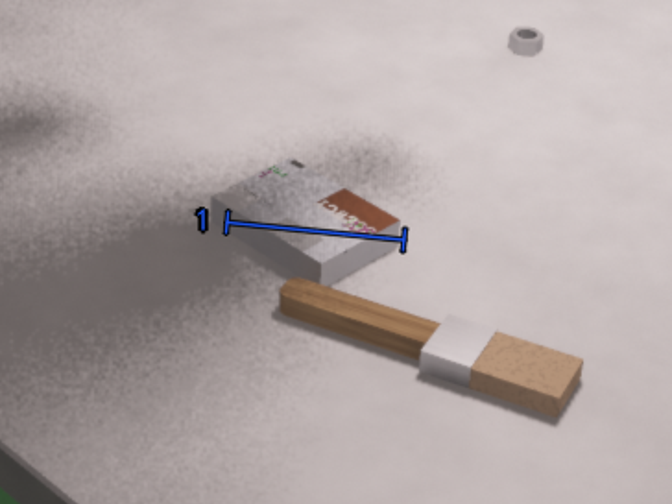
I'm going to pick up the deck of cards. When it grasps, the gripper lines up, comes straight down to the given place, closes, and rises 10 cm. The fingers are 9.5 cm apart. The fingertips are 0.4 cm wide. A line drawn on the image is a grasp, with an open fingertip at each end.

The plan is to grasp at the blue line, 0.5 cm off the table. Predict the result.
A finger hits the deck of cards on the way in.
